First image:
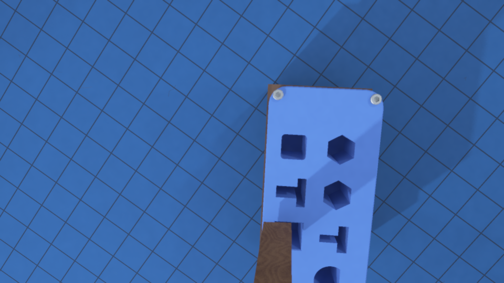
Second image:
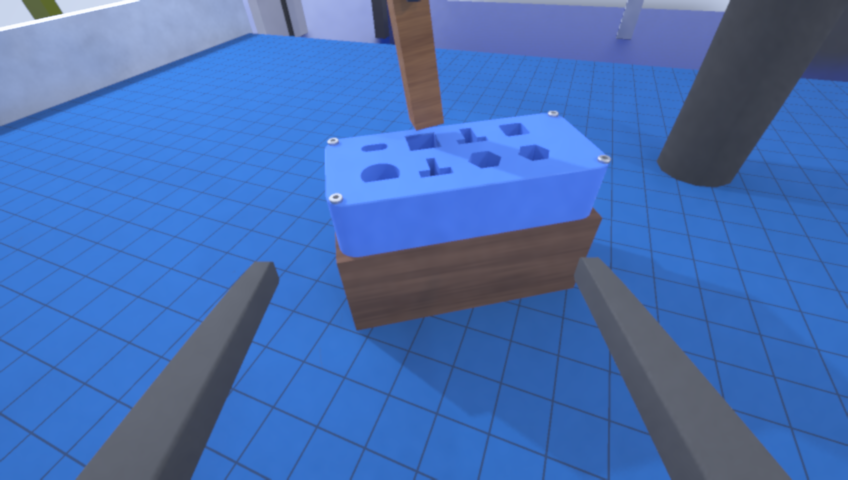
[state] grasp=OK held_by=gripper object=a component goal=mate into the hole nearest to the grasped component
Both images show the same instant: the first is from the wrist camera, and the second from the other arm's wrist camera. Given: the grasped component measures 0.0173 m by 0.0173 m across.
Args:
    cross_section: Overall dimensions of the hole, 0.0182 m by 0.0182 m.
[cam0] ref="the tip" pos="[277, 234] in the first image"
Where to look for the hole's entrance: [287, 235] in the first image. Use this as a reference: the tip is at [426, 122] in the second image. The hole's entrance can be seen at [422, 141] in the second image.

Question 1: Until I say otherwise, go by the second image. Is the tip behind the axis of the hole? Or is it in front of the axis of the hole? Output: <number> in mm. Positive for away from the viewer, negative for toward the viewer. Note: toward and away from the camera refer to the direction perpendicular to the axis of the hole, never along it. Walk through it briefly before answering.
The second image: tip at [426, 122], hole at [422, 141]
The first image: tip at [277, 234], hole at [287, 235]
Let g be the gap along the axis, d the offset away from the second image's camera, and s the offset to the right in the second image
s ≈ 2.7 mm
In the second image it looks 11.2 mm out along the axis: 0.88 g + 0.47 d = 11.2
In the first image it looks -6.5 mm across the axis (right is positive): -0.94 d + 0.33 s = -6.5
Solving: g = 8.5 mm, d = 7.9 mm
Answer: 7.9
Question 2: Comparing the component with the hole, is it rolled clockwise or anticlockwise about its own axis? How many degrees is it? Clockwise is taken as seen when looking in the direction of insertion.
anticlockwise, 3°
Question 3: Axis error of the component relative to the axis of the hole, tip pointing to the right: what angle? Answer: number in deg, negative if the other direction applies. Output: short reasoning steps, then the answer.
Tip at [426, 122]
50 mm back along its center line: [412, 29]
If it were straight, that would be at [424, 28]
The difference has a component of 12.1 px to the left
At about 1.96 px/mm, that's 12.1 / 1.96 = 6.2 mm
Its back end leans asin(6.2 / 50) = 7° that way, so its tip points to the right
Answer: 7
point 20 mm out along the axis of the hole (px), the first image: [289, 249]
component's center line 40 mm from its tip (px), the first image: [274, 274]
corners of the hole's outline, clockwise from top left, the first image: [274, 221], [302, 223], [301, 250], [273, 247]
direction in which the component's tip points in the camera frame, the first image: [0.11, -0.25, 0.96]
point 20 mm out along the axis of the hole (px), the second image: [421, 109]
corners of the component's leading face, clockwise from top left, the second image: [410, 120], [435, 113], [443, 123], [416, 130]
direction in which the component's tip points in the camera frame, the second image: [0.15, 0.72, 0.68]
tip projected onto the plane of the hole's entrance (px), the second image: [426, 135]
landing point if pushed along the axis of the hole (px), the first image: [277, 229]
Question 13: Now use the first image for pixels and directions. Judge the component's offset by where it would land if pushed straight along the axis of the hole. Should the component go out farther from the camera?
Yes
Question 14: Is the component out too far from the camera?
No
